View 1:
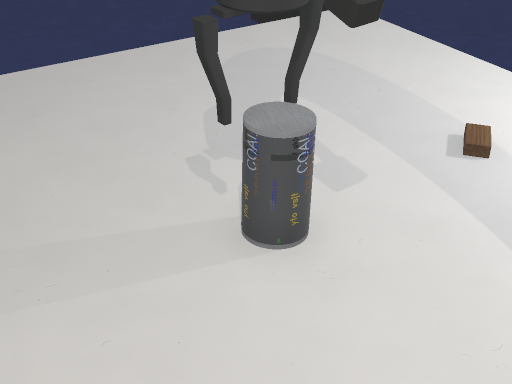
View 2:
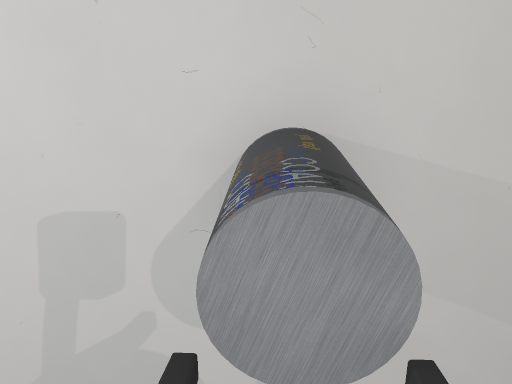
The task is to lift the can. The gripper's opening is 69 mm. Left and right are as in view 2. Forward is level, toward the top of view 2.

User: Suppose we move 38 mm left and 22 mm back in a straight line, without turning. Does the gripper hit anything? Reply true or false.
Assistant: false
